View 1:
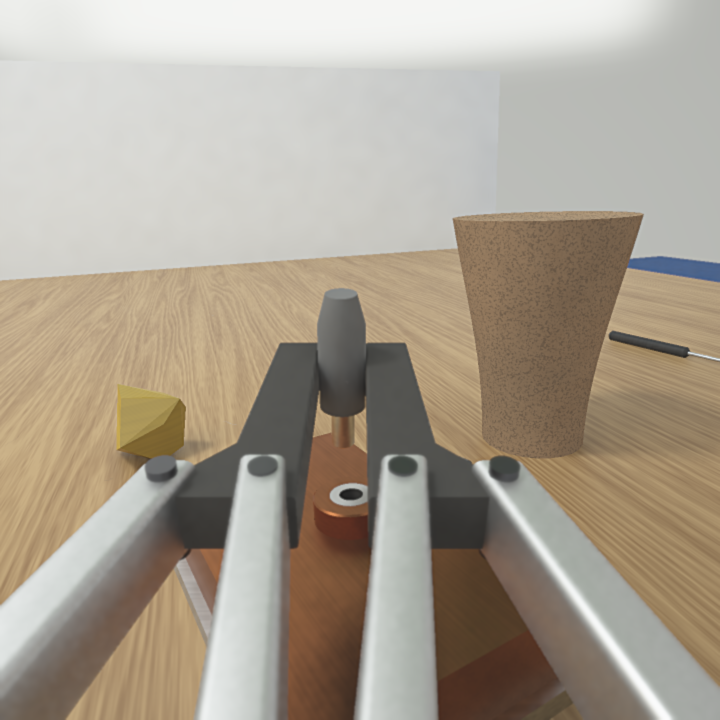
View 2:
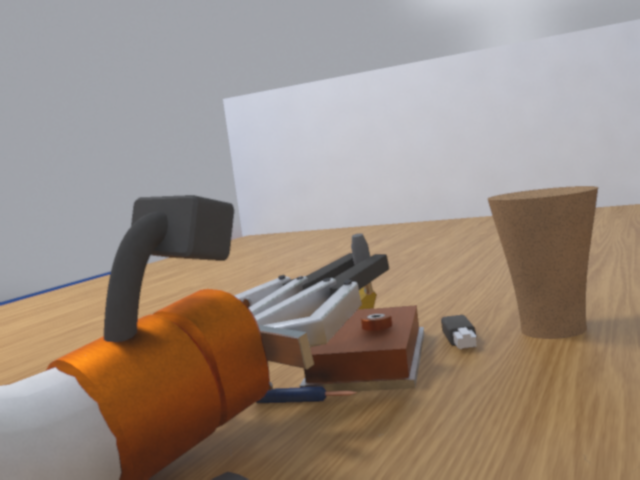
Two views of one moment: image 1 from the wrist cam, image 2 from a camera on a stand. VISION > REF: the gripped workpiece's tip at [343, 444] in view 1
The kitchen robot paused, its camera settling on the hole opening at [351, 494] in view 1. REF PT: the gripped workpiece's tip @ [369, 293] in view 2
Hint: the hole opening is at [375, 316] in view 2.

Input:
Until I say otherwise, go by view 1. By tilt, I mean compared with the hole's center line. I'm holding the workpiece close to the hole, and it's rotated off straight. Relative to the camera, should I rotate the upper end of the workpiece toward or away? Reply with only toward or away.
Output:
away

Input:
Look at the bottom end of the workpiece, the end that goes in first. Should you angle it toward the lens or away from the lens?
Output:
toward
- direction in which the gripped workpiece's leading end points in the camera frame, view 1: [0.00, 0.90, 0.44]
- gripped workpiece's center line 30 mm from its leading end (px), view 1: [341, 330]
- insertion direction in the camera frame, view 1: [0.04, 0.96, 0.29]
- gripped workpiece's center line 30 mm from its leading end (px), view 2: [360, 248]
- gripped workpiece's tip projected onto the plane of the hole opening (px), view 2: [372, 317]
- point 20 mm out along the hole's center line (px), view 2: [372, 285]

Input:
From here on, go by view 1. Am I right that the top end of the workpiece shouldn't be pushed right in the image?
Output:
Yes

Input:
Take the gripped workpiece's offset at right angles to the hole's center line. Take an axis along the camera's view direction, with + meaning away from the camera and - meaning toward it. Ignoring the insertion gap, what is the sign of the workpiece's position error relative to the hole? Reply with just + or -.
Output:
-

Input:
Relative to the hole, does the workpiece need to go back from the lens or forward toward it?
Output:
Back from the lens, 2.4 mm.
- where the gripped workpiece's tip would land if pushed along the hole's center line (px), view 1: [346, 499]
